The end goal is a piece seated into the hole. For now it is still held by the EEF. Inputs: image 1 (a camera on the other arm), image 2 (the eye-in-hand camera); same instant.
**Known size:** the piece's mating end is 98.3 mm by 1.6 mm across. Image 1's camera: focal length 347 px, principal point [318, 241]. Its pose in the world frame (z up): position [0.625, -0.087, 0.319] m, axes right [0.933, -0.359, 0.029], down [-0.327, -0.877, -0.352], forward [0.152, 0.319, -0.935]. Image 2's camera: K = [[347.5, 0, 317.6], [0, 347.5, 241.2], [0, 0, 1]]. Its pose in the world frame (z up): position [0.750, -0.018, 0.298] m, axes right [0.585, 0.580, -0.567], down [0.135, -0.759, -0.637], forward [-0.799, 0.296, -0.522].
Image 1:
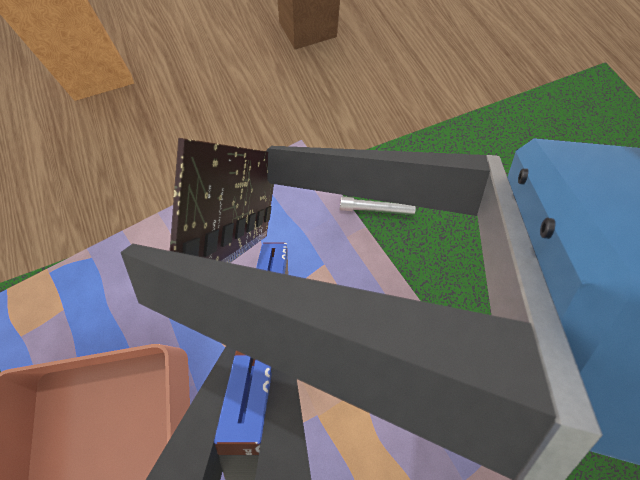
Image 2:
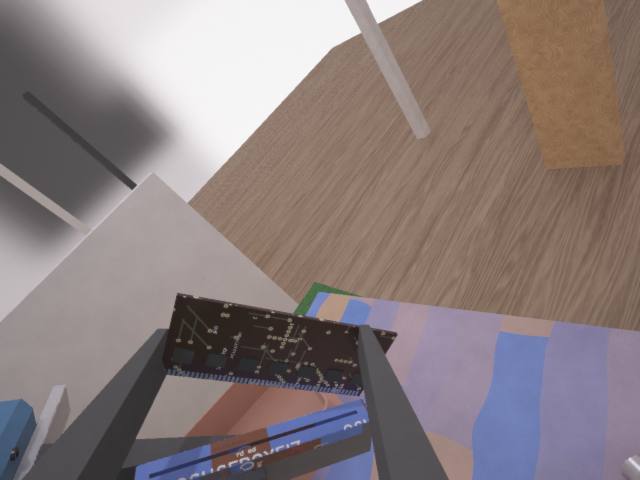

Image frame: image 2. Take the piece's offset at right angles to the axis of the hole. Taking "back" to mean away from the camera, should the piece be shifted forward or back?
forward
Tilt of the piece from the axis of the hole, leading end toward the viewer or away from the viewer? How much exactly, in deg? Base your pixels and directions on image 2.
8 degrees away
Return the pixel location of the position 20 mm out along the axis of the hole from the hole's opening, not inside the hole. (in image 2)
[258, 411]
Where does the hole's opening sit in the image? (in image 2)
[262, 441]
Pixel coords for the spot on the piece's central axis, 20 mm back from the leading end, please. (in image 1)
[238, 212]
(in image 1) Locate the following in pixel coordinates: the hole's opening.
[261, 311]
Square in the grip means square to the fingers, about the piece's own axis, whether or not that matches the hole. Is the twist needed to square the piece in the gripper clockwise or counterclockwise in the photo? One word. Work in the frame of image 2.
clockwise
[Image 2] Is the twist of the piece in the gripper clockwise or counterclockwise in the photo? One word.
counterclockwise
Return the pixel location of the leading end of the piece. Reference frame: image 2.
[267, 385]
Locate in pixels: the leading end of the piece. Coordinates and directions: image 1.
[232, 259]
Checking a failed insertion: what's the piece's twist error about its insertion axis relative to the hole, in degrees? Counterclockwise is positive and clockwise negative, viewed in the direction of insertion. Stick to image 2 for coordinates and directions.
-9°
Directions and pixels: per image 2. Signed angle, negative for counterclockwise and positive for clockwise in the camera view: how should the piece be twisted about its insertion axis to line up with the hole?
-9°
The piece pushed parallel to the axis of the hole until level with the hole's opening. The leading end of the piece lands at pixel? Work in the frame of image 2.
[270, 418]
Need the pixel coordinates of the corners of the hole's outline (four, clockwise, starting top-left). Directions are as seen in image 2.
[154, 472], [352, 411], [354, 414], [154, 477]
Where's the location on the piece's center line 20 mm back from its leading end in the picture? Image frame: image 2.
[280, 356]
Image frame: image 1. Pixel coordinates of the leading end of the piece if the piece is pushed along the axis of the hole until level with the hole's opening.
[238, 301]
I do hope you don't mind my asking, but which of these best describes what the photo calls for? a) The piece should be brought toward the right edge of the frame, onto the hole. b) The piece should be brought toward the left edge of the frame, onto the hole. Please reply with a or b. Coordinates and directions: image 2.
b
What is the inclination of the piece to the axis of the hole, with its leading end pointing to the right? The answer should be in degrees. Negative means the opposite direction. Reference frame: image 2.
-20
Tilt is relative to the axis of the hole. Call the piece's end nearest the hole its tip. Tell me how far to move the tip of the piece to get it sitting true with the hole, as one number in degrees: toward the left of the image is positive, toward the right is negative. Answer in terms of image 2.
-20°
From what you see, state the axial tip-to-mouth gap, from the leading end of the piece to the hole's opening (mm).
22.7
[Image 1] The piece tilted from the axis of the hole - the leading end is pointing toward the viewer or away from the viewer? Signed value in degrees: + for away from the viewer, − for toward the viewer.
-16
